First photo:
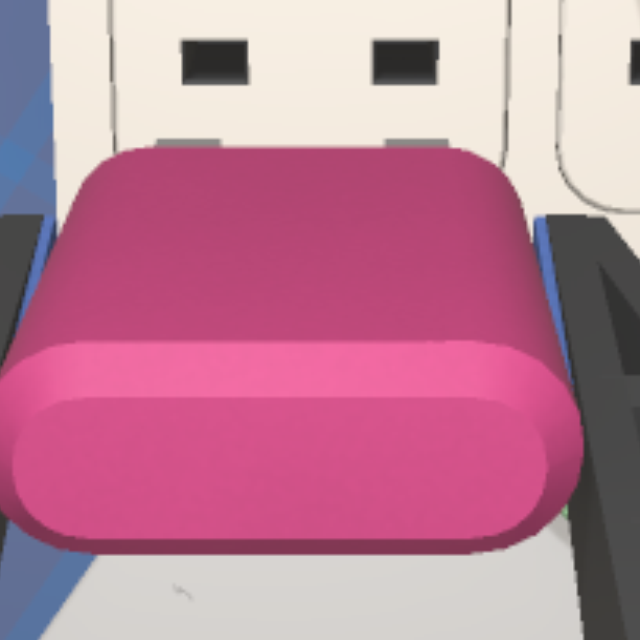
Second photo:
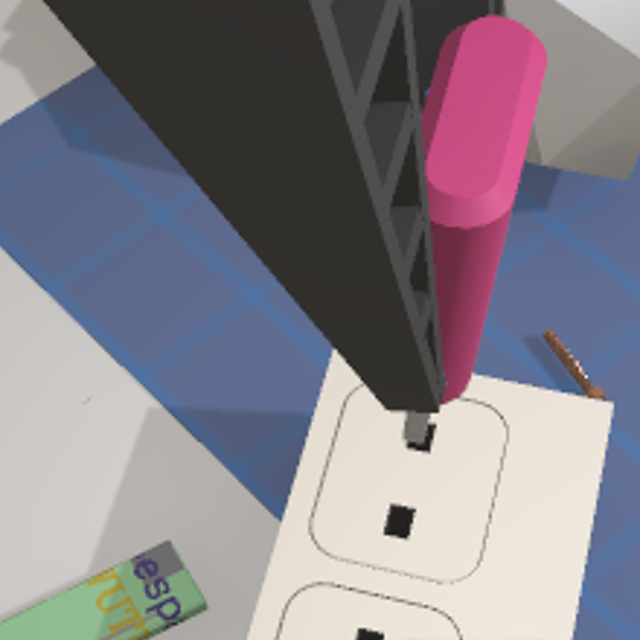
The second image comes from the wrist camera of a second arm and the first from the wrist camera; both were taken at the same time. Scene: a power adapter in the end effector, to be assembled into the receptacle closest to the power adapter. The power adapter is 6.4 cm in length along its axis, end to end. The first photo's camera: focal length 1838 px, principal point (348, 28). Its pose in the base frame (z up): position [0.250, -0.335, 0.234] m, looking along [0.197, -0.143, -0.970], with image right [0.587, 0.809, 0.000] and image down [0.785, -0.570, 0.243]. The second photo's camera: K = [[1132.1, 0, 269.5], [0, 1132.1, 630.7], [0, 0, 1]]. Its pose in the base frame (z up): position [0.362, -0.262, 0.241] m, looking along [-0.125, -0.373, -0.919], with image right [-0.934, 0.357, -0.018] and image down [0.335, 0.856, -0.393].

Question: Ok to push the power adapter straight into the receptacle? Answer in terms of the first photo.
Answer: Yes. It's lined up and straight, so guide it straight in.

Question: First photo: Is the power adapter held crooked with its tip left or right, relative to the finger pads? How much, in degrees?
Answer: 0°
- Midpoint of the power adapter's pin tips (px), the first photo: (302, 157)
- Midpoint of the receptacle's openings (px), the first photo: (309, 62)
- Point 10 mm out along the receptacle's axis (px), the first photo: (308, 85)
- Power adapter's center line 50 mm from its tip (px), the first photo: (286, 377)
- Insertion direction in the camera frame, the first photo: [0.00, -0.24, 0.97]
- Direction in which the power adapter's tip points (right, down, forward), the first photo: [0.00, -0.24, 0.97]
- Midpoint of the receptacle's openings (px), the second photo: (410, 478)
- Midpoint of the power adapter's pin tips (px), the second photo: (428, 381)
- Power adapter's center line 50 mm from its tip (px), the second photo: (466, 179)
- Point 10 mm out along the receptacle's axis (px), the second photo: (415, 453)
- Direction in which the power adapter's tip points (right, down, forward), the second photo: [0.02, 0.39, 0.92]
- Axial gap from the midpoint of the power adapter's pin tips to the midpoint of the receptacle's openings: 35 mm
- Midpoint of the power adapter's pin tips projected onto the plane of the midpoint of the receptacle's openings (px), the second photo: (410, 478)
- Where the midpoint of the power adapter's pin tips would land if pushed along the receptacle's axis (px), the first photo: (310, 62)

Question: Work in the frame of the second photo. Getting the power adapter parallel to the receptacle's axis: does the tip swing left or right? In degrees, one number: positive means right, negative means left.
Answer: 0

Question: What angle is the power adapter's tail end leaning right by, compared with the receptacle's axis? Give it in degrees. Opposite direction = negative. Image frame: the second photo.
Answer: 0
